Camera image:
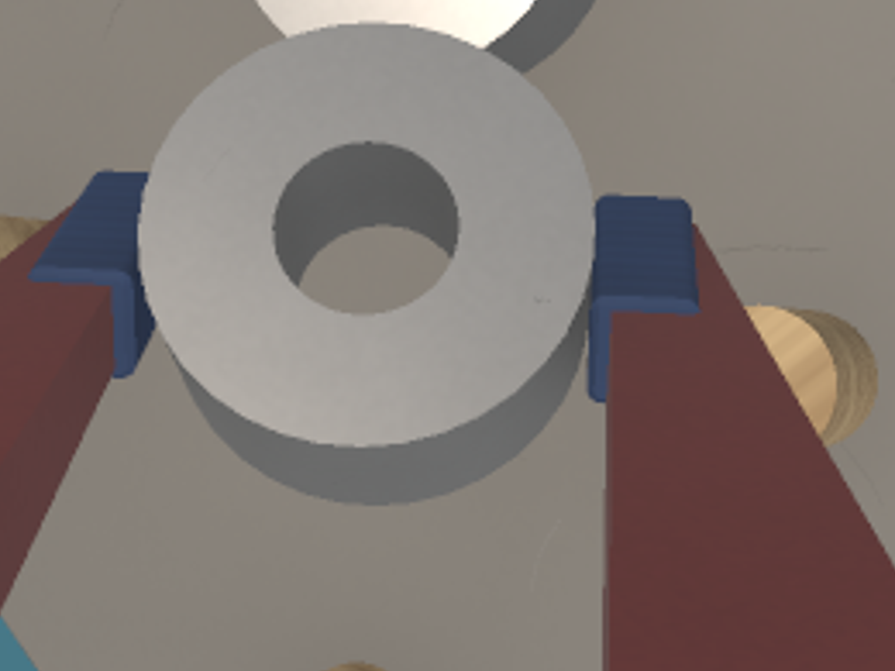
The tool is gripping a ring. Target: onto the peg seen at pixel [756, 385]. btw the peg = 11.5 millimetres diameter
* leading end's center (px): (380, 304)
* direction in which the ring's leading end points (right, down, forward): [0.03, 0.34, 0.94]
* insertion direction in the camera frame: [0.30, 0.01, 0.95]
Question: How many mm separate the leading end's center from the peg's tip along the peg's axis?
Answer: Hard to tell from nearly end-on: roughly 1 to 18 mm. A look from the side would settle it.
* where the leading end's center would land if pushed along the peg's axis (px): (424, 306)
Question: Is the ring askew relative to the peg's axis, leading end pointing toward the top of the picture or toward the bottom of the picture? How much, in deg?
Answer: down, 19°
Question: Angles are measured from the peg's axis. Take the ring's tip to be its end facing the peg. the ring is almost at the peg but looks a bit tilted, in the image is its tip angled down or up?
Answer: its tip is angled down.
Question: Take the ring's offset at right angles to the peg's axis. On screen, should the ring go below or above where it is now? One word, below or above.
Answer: below
